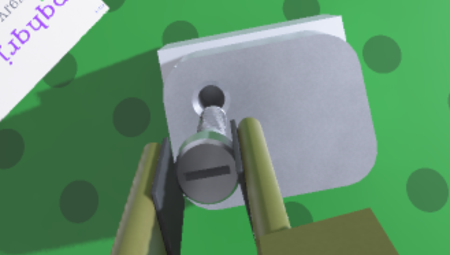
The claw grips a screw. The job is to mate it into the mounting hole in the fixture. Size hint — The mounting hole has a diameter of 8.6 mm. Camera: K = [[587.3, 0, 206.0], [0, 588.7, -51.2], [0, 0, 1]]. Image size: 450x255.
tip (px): (213, 119)
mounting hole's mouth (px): (211, 99)
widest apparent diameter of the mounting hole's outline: 28 px
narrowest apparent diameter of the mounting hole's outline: 27 px
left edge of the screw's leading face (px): (200, 118)
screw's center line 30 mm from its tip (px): (208, 162)
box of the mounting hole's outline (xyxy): [197, 85, 224, 113]
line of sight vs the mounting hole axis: 9.2°
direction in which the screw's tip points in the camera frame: [0.05, -0.05, 1.00]

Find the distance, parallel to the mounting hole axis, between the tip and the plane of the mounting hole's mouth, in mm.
Hard to tell when looking along the axis: about 9 to 29 mm. A side view would help.
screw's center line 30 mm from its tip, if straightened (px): (211, 144)
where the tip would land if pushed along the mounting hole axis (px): (214, 109)

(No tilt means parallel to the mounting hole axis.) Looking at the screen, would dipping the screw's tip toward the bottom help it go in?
Yes

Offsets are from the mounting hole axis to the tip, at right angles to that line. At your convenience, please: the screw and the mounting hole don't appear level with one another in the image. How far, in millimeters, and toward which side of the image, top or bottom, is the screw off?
Toward the bottom, 2.9 mm

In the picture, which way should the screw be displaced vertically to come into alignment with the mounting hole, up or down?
Up

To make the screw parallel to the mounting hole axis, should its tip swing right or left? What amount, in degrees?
left, 1.2°
